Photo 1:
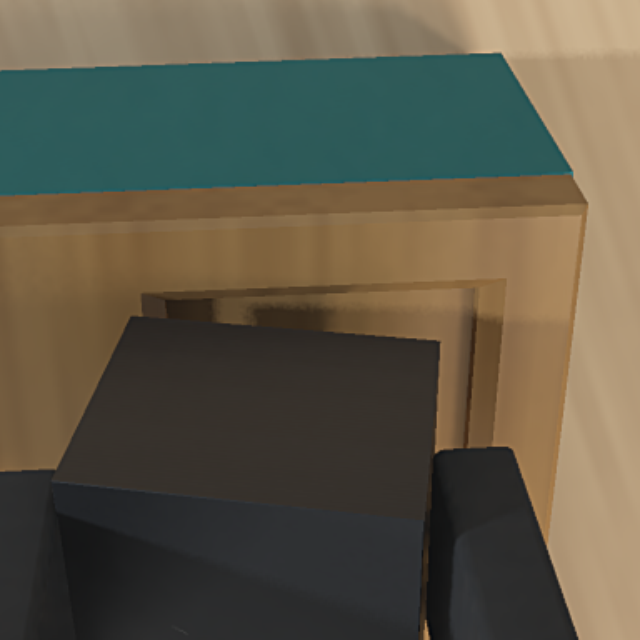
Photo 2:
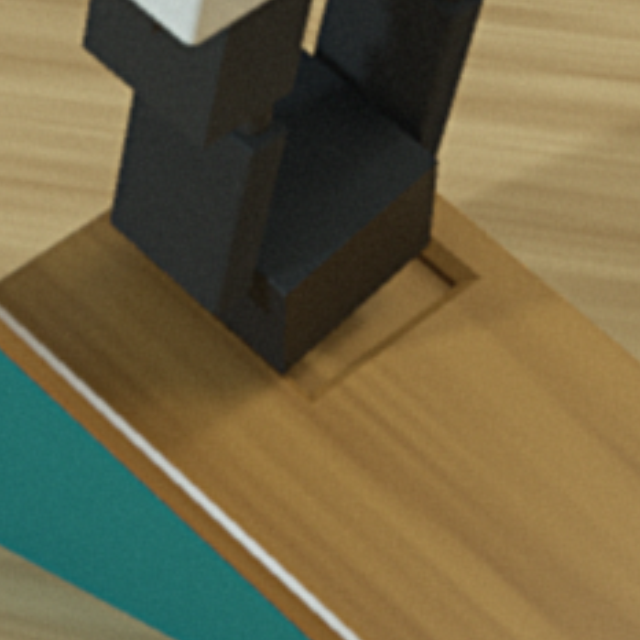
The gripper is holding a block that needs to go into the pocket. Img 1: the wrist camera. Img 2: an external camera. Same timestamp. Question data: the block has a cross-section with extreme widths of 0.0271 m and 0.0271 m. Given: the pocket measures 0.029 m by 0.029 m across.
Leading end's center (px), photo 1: [285, 448]
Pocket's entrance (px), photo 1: [323, 431]
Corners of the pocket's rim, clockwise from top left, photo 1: [164, 310], [483, 297], [465, 537], [181, 550]
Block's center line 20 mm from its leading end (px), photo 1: [243, 620]
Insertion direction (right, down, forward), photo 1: [-0.04, -0.46, 0.89]
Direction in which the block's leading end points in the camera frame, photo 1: [0.18, -0.48, 0.86]
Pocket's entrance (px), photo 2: [309, 261]
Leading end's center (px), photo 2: [283, 244]
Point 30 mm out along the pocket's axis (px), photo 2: [348, 111]
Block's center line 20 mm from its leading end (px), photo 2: [285, 165]
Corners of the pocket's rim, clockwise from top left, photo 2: [154, 247], [307, 144], [461, 275], [310, 386]
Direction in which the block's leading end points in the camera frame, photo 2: [-0.04, 0.54, 0.84]
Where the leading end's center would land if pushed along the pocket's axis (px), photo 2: [277, 266]
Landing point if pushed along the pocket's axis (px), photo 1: [282, 416]

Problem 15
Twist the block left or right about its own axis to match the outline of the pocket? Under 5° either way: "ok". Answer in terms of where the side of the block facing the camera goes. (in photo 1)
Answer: ok

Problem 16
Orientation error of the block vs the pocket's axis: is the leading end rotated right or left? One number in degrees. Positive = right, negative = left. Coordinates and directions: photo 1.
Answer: 13

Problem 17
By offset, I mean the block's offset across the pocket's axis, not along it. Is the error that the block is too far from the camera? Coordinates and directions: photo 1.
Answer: No

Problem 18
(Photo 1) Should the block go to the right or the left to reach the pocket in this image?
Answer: The right

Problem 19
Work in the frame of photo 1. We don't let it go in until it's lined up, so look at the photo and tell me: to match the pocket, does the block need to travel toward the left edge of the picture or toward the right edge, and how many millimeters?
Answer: Toward the right edge, 3.7 mm

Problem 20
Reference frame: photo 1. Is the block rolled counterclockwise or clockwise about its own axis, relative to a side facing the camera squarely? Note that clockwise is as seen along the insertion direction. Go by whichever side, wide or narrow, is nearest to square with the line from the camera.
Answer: Counterclockwise
